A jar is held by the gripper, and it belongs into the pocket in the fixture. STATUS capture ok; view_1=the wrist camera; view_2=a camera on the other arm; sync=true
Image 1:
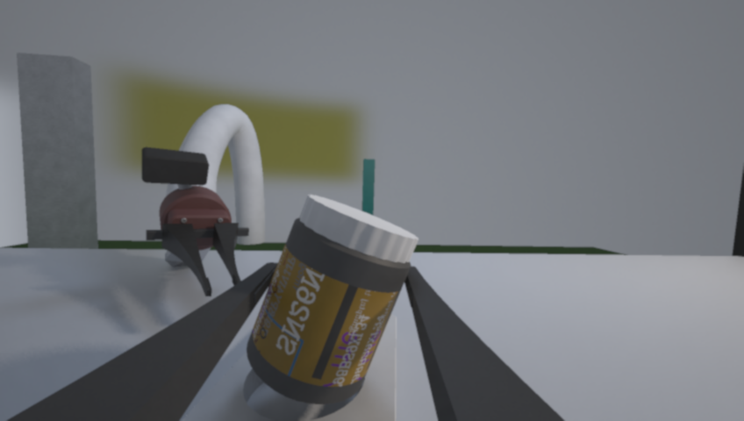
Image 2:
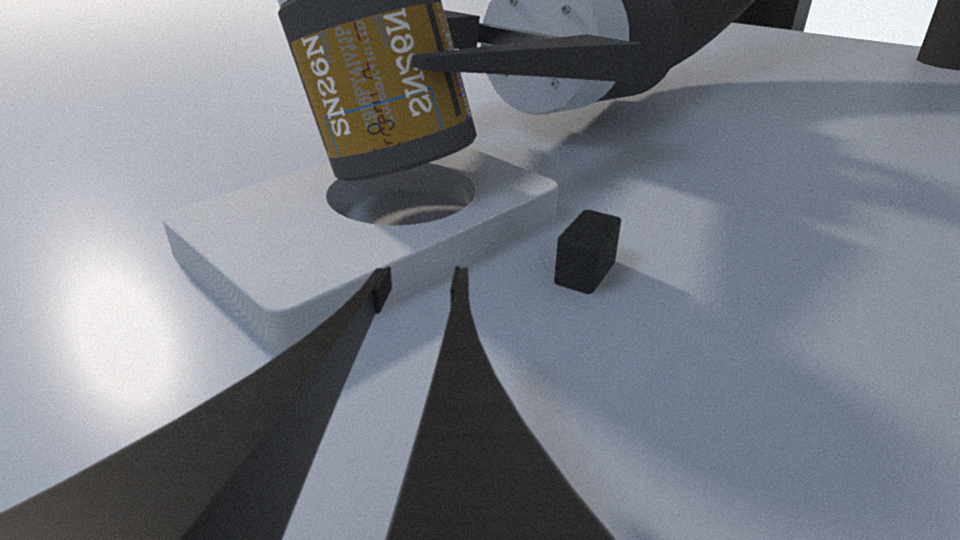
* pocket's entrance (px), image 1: (307,374)
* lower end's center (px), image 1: (307,358)
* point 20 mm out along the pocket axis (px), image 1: (307,339)
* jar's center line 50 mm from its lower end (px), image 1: (341,272)
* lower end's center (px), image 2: (407,158)
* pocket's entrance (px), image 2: (401,190)
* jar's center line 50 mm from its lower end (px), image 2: (370,39)
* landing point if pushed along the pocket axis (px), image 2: (408,185)
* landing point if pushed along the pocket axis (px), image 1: (306,381)

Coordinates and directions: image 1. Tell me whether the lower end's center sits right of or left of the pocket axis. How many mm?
left, 0.1 mm

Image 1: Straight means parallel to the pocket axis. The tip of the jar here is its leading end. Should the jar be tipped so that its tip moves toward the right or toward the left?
Its tip should move toward the right.

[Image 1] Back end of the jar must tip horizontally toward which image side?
Left

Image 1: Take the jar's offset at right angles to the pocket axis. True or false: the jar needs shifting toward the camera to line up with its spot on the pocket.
False

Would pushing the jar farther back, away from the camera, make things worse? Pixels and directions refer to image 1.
No
